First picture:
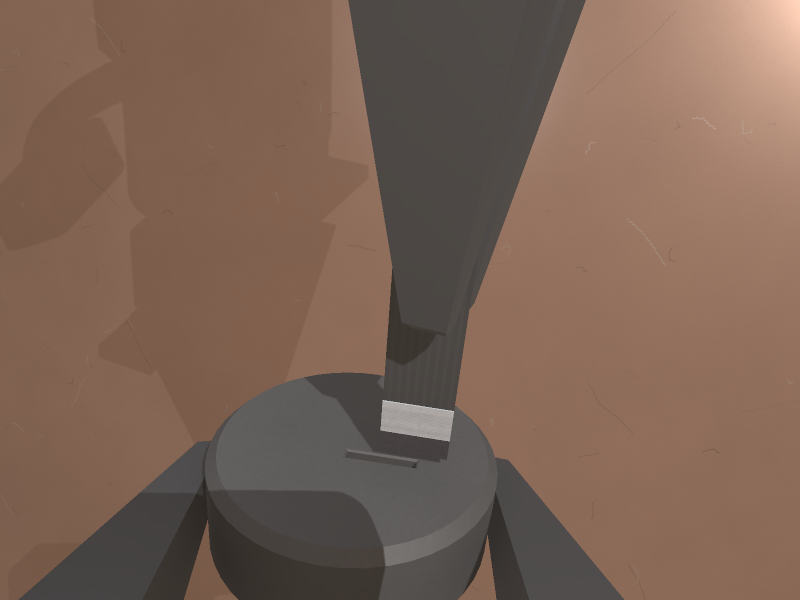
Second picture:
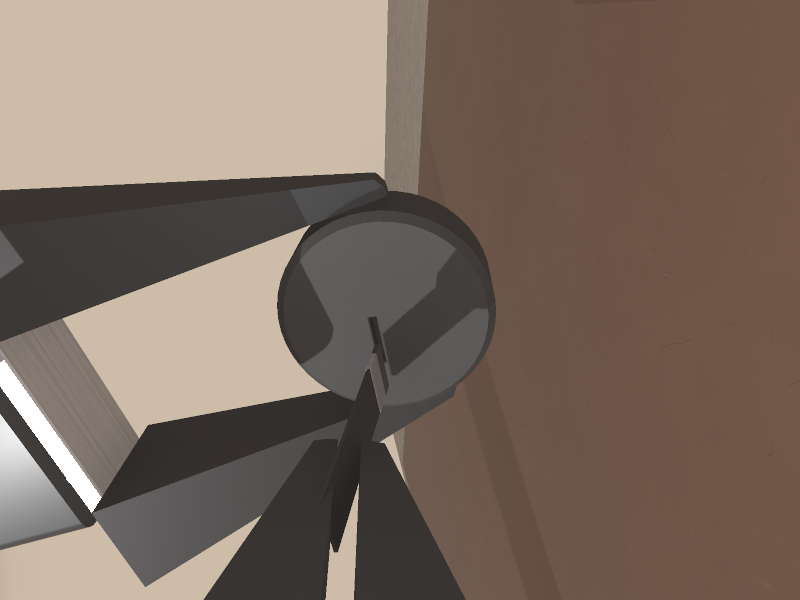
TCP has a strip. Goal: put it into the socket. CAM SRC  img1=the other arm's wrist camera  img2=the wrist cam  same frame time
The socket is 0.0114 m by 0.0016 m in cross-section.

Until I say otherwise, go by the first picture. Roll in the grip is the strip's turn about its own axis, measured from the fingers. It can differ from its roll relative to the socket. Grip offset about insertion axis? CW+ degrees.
-15°
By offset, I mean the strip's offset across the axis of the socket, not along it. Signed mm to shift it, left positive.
5.1 mm
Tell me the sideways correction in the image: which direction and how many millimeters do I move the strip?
Left, 5.1 mm
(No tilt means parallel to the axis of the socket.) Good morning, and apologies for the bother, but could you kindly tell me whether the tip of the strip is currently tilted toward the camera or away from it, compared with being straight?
Away
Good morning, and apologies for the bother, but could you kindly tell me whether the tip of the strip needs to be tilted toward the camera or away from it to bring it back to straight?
Toward
